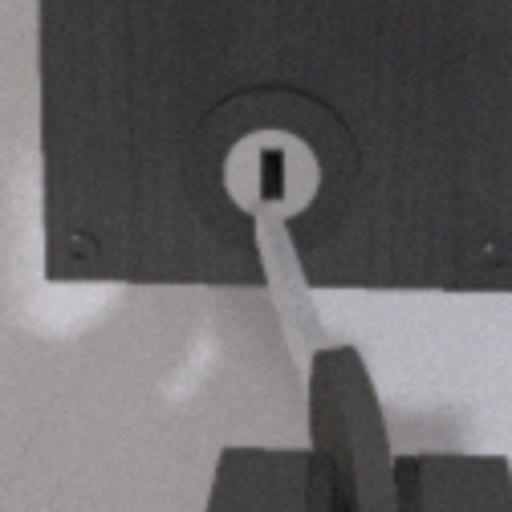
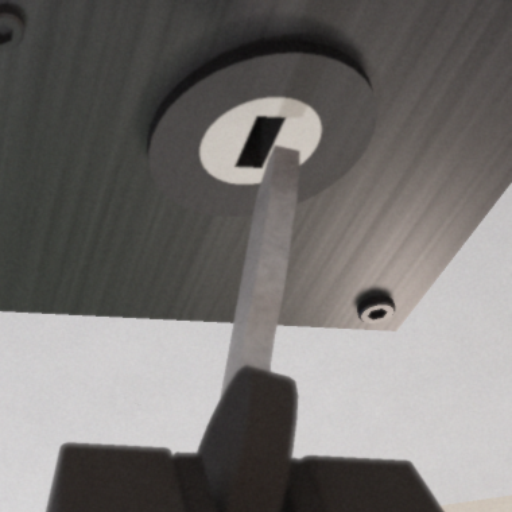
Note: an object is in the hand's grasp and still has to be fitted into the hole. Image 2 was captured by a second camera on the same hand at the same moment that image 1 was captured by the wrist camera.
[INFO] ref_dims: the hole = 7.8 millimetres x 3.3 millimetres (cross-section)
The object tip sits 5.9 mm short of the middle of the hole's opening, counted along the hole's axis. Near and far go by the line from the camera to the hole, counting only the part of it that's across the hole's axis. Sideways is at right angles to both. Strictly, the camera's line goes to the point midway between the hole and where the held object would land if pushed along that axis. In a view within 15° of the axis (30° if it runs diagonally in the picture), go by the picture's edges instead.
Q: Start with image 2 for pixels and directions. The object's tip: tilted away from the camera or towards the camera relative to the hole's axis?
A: away
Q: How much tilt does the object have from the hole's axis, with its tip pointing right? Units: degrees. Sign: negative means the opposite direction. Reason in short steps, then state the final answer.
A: Tip at [283, 155]
30 mm back along its center line: [248, 366]
If it were straight, that would be at [339, 386]
The difference has a component of 83.1 px left
At about 11.81 px/mm, that's 83.1 / 11.81 = 7.0 mm
Its tail end leans asin(7.0 / 30) = 13° that way, so its tip points right
Answer: 13
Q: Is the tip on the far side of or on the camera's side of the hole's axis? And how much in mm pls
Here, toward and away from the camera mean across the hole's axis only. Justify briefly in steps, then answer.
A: Image 2: tip at [283, 155], hole at [259, 142]
Image 1: tip at [264, 223], hole at [271, 175]
Let g be the gap along the axis, d the offset away from image 2's camera, and s the offset to the right in image 2
s ≈ 2.1 mm
In image 2 it looks 2.1 mm out along the axis: 0.71 g + 0.7 d - 0.01 s = 2.1
In image 1 it looks 6.1 mm out along the axis: 0.48 g - 0.7 d + 0.53 s = 6.1
Solving: g = 6.0 mm, d = -3.0 mm
Answer: camera's side, 3.0 mm
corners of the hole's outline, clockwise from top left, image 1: [259, 148], [283, 148], [283, 201], [259, 201]
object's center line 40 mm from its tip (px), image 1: [339, 440]
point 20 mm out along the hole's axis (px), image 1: [257, 258]
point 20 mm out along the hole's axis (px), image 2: [289, 277]
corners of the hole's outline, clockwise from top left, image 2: [256, 115], [286, 116], [262, 168], [234, 166]
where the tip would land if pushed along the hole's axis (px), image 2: [274, 117]
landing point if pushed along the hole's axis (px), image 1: [268, 200]
